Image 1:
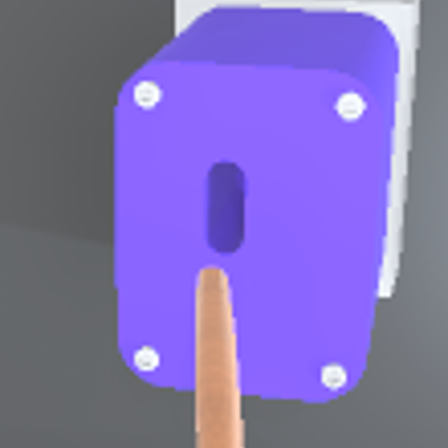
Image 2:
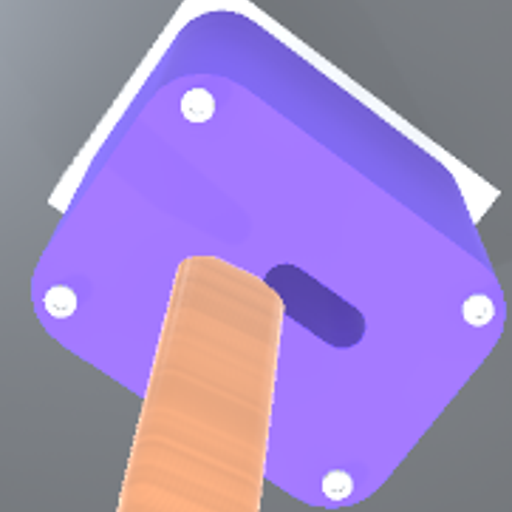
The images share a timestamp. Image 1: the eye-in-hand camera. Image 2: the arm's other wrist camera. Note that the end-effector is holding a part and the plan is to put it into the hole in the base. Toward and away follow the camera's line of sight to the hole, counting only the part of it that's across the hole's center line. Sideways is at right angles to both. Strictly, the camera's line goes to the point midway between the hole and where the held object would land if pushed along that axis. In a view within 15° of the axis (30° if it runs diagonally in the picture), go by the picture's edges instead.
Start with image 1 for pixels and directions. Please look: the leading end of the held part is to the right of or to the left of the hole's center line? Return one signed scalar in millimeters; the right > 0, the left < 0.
6
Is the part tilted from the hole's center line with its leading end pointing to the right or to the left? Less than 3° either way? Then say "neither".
Left
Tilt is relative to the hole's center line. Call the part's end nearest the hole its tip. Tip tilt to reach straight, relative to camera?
7° toward the camera.
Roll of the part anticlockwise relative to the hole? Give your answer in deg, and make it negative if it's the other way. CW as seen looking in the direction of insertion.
9
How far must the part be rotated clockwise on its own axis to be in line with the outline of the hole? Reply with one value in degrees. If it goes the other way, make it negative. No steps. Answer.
9
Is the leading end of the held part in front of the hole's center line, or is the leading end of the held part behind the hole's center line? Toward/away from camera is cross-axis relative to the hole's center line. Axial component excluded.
Behind
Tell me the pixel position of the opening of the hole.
(225, 208)
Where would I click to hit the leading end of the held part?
(216, 302)
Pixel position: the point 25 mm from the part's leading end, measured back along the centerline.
(217, 354)
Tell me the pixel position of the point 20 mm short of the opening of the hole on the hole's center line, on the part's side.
(204, 246)
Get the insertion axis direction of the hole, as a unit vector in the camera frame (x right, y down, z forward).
[0.18, -0.37, 0.91]
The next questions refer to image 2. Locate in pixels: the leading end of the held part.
(233, 276)
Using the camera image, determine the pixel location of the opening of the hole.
(314, 306)
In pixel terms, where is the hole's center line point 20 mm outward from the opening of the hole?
(316, 355)
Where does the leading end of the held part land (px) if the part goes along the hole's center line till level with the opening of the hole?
(235, 254)
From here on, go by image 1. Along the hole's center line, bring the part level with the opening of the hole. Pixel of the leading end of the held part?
(225, 281)
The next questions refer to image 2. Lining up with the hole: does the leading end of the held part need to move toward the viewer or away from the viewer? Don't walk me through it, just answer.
Away
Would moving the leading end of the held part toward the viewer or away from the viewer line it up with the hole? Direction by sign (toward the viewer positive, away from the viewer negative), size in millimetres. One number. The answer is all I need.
-7
